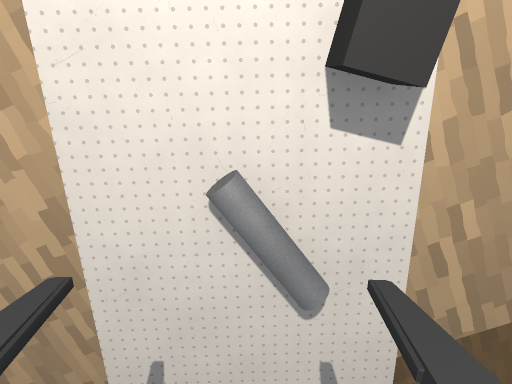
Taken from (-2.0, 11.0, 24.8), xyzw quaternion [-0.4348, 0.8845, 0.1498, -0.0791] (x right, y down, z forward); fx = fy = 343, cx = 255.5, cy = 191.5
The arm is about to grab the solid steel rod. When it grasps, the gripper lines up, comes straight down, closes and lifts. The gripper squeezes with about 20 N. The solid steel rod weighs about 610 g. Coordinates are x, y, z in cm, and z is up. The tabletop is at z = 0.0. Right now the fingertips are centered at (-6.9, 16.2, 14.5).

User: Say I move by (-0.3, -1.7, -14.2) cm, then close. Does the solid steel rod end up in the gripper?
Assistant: No

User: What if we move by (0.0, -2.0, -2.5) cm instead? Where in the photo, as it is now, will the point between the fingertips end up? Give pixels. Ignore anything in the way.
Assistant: (265, 220)

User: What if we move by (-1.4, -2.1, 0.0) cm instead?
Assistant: (293, 277)

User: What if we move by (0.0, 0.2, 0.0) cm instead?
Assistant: (217, 285)

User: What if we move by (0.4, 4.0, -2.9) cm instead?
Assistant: (152, 285)

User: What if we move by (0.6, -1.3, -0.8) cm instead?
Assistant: (239, 240)

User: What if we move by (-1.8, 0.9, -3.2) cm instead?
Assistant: (237, 277)

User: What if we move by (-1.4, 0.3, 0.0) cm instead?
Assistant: (239, 314)
